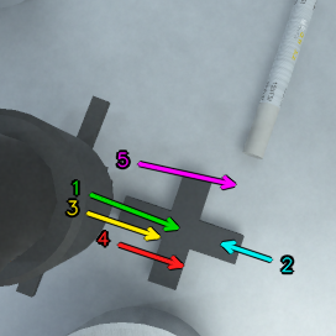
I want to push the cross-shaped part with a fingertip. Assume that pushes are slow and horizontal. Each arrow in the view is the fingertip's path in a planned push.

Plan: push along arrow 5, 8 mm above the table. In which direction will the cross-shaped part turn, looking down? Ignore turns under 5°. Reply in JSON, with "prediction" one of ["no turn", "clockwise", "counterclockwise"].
{"prediction": "clockwise"}
